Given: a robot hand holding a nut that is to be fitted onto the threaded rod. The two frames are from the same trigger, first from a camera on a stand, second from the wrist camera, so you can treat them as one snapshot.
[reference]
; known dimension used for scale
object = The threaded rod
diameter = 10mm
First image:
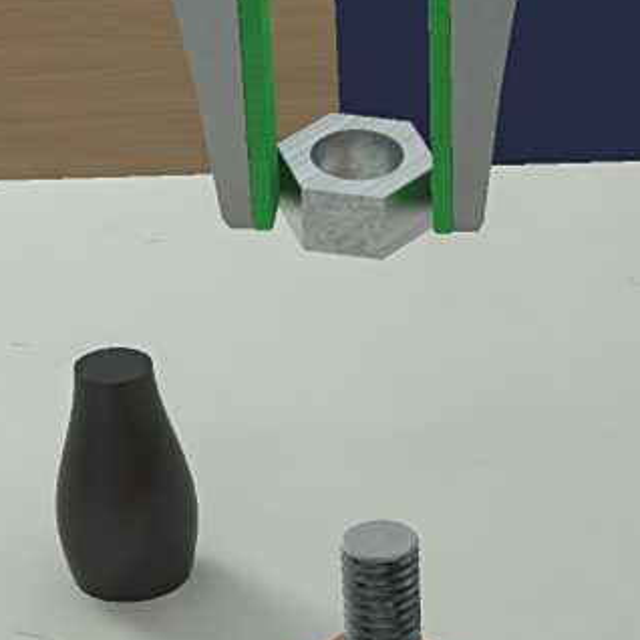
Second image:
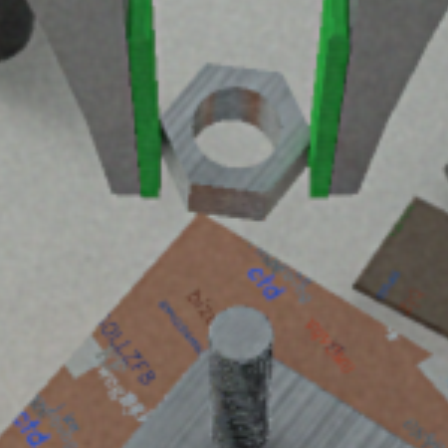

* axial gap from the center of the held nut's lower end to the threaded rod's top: 42.3 mm
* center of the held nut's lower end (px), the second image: (232, 159)
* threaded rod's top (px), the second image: (241, 333)
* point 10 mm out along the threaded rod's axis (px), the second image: (241, 298)
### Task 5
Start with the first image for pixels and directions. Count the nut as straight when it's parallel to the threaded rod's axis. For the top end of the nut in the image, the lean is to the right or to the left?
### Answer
right
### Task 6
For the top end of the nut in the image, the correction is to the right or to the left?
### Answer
left
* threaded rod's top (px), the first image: (379, 538)
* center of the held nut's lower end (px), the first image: (356, 217)
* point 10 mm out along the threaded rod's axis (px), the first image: (376, 467)
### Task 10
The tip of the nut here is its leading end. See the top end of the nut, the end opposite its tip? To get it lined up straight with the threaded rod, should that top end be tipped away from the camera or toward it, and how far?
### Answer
Away from the camera, 10.0 degrees.
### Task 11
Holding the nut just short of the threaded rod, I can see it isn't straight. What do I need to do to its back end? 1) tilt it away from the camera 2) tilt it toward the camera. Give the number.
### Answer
1
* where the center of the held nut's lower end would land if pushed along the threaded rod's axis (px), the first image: (369, 534)
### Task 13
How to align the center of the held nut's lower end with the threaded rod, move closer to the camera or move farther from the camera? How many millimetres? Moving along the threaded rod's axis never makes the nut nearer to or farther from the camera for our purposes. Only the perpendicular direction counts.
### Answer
1.0 mm closer
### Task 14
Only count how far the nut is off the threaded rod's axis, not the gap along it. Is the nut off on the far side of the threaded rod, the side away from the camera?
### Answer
Yes
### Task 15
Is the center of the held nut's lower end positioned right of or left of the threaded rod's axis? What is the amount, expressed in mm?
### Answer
1.2 mm left
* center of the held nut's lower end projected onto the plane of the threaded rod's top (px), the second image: (232, 328)
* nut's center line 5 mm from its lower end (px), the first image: (356, 180)
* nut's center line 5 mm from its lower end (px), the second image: (234, 140)
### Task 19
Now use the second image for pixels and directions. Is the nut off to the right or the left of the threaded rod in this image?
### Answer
The left
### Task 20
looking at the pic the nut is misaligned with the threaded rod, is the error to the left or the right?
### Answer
to the left
